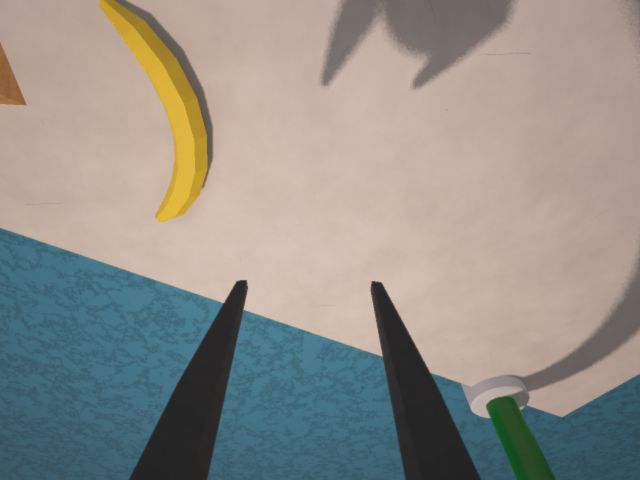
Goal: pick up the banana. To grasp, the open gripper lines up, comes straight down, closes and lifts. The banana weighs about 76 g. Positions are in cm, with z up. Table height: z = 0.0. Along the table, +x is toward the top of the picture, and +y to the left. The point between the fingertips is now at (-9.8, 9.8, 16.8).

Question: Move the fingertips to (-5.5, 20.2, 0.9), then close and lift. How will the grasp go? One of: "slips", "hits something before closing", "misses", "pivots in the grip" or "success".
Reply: success
